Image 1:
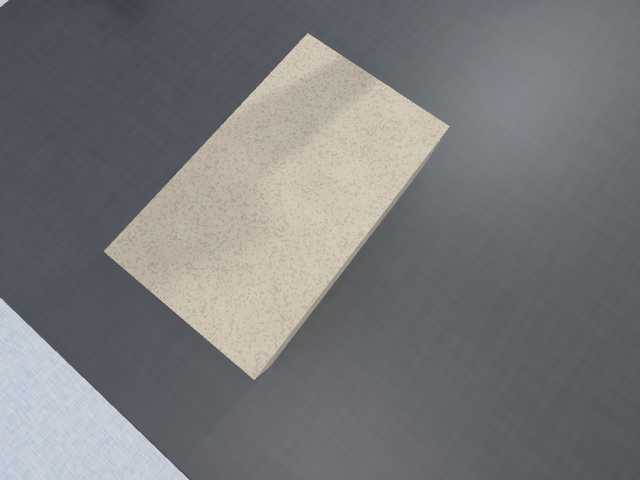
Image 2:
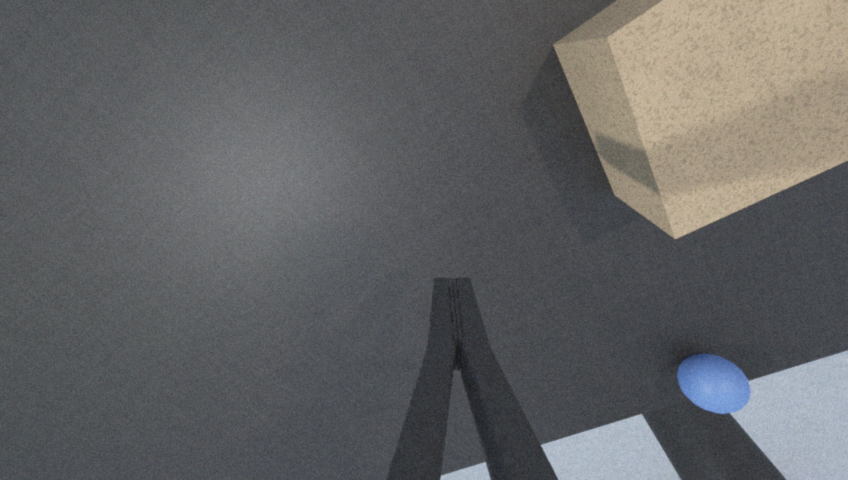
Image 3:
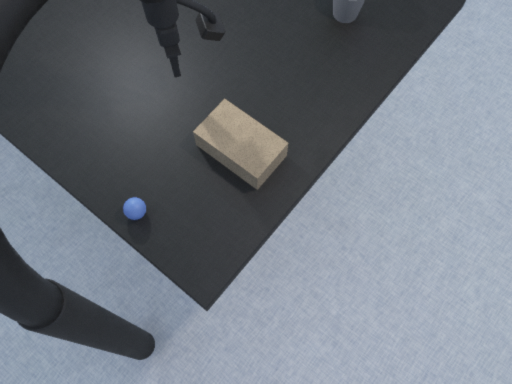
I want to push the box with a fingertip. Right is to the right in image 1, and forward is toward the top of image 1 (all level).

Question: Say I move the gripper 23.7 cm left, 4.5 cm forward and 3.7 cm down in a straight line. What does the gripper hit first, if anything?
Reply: Nothing
